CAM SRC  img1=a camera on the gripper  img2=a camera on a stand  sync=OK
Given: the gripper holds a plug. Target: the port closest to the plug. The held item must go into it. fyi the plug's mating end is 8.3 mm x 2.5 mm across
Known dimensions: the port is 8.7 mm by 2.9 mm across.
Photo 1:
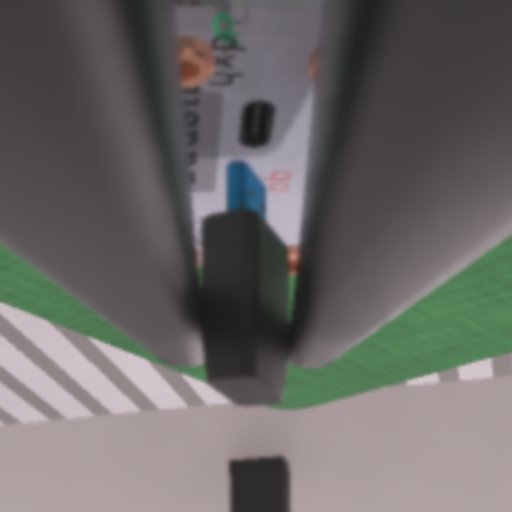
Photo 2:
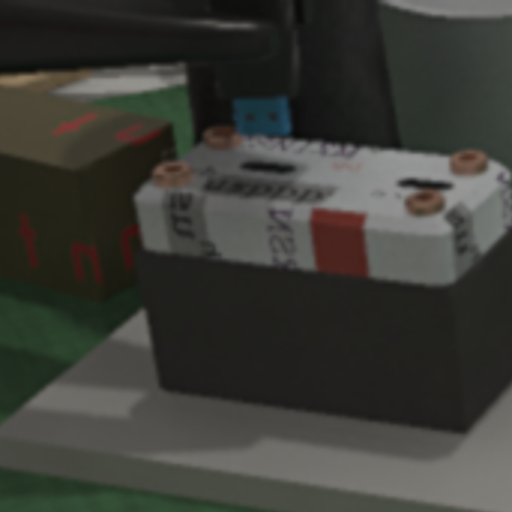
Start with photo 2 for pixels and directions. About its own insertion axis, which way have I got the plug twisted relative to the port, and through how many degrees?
Counterclockwise, through 25 degrees.

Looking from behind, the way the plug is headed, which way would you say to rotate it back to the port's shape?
Clockwise.

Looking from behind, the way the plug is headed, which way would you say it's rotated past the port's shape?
Counterclockwise.

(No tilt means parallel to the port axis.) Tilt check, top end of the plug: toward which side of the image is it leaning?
Right

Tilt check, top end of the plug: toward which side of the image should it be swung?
Left

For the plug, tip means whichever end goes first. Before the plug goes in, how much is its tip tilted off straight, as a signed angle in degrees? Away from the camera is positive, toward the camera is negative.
+3°

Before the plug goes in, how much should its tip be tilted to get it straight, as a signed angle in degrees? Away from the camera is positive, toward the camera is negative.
-3°

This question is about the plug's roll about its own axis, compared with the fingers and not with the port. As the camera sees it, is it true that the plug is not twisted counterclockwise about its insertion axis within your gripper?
No

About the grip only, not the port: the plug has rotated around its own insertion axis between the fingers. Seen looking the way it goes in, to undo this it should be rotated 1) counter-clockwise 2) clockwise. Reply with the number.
2

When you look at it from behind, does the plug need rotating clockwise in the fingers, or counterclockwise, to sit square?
clockwise

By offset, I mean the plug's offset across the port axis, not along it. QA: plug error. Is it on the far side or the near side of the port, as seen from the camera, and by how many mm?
Near side, 1.4 mm
